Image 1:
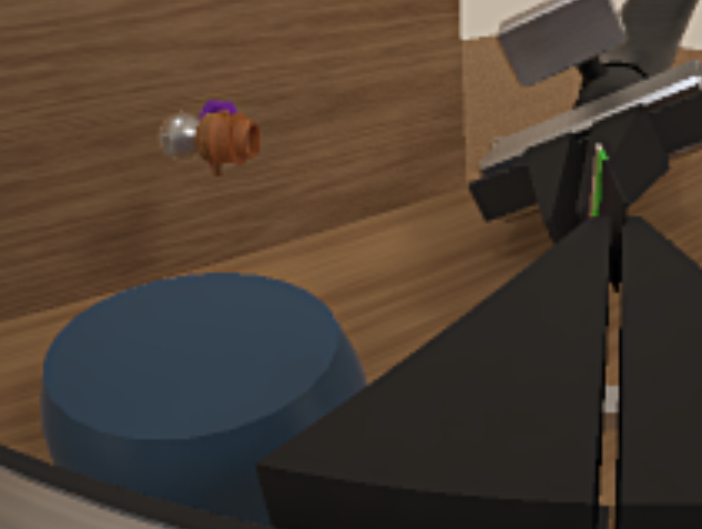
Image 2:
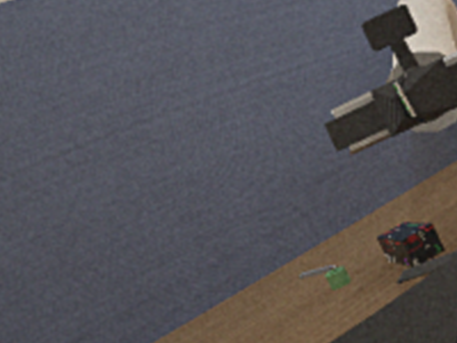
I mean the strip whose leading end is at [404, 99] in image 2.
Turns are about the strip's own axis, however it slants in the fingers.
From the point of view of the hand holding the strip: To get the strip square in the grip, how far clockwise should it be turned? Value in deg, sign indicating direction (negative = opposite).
-4
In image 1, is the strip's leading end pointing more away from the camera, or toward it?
away
